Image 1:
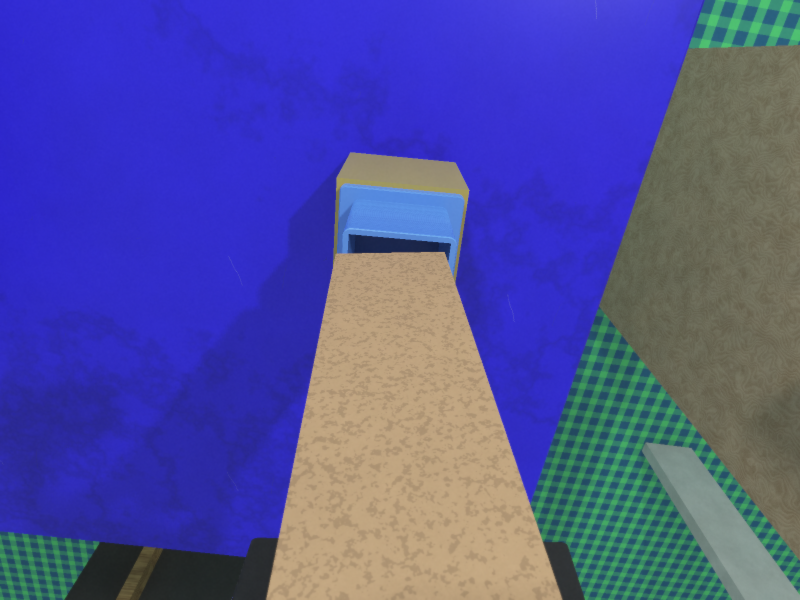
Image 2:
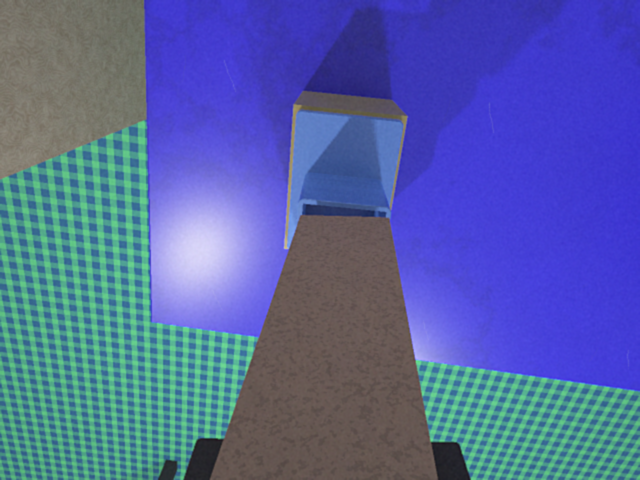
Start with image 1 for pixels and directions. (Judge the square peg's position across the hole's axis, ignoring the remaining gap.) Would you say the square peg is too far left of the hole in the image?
Yes

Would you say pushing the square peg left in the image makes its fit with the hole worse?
Yes

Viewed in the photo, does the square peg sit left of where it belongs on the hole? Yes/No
Yes

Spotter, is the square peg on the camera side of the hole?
No

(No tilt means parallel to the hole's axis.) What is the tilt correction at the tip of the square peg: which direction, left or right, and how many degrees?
Right, 3°

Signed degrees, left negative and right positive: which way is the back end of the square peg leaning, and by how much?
+3°

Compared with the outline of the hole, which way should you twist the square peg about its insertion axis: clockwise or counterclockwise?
Twist it clockwise.

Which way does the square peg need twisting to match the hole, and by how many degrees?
Clockwise, 6°

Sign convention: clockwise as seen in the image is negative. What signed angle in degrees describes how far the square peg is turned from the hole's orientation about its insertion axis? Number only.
6
